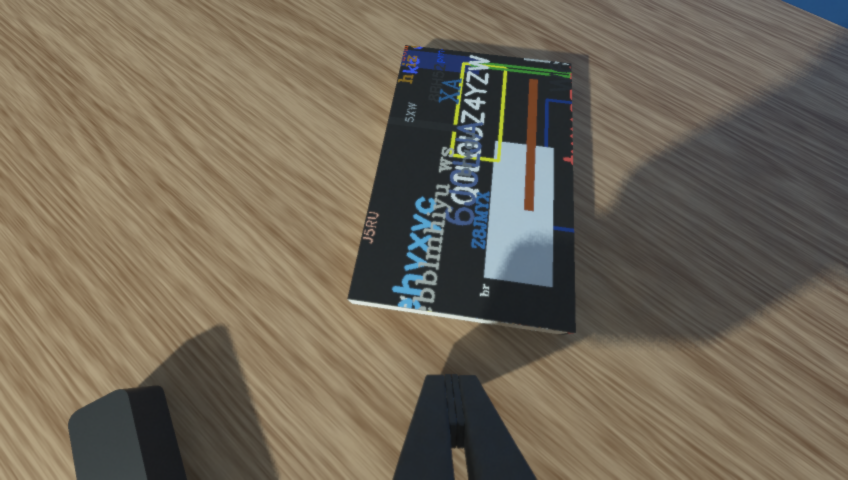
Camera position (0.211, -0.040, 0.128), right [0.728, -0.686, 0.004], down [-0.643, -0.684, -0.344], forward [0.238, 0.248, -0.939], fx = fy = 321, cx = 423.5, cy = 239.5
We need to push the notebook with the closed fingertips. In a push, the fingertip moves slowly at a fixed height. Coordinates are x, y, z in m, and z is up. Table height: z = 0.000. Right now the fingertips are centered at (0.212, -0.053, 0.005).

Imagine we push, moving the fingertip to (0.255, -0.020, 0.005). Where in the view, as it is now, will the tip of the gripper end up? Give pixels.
(466, 241)

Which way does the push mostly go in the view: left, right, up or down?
up

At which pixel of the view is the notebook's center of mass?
(473, 170)

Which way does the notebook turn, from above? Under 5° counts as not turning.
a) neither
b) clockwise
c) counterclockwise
a
